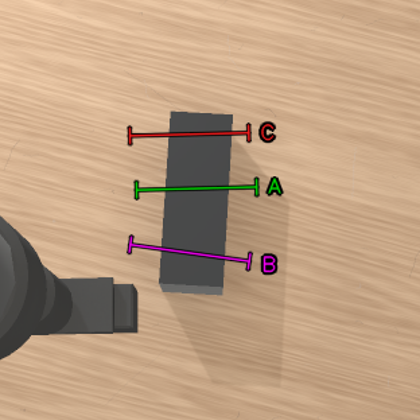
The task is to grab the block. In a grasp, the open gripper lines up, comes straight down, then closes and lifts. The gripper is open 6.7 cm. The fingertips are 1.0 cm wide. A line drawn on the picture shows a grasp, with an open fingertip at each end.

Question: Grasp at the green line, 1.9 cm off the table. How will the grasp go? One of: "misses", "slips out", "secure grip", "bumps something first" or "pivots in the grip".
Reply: secure grip
